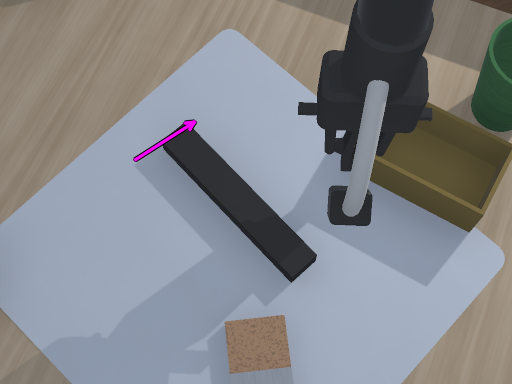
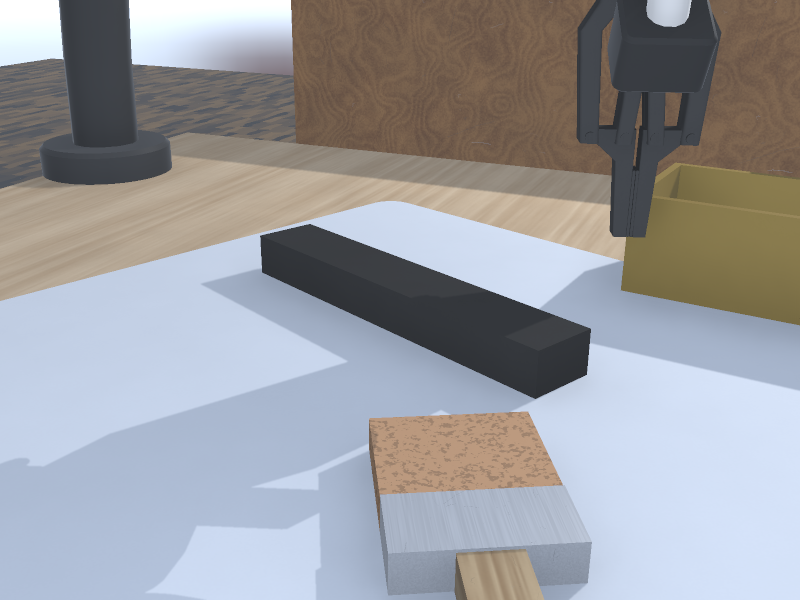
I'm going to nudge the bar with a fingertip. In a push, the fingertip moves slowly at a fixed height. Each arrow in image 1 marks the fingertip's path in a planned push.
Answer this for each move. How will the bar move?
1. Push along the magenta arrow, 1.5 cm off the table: It slides, and turns clockwise by about 20° (seen from above).
